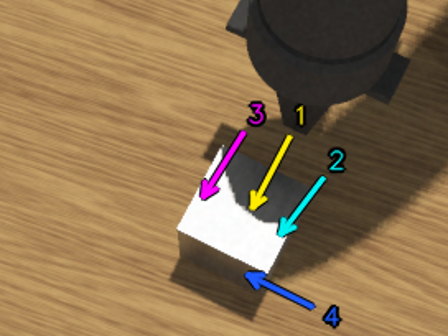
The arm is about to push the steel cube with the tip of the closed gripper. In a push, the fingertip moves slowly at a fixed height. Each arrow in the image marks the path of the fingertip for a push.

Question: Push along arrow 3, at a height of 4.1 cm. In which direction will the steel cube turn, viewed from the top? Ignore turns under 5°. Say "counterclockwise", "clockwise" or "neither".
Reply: counterclockwise

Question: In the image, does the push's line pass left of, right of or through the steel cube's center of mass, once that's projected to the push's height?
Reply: Left of it

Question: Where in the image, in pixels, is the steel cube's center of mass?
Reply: [242, 223]
